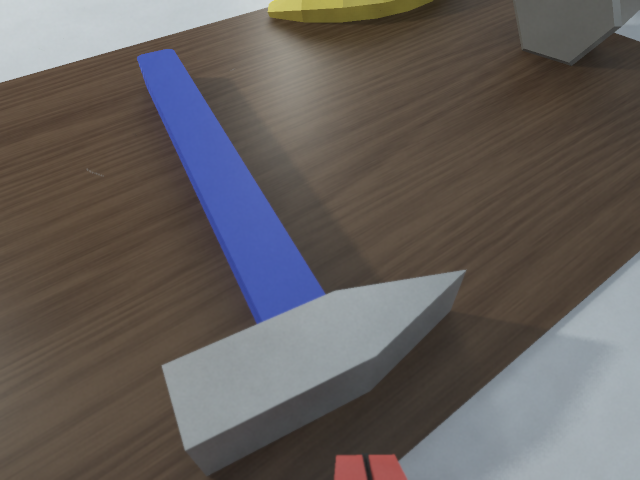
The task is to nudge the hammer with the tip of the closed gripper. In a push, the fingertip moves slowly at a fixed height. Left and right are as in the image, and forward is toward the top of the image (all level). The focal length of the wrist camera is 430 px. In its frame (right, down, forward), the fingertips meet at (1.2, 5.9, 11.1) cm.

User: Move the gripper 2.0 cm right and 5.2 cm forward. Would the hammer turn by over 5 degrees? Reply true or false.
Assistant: true
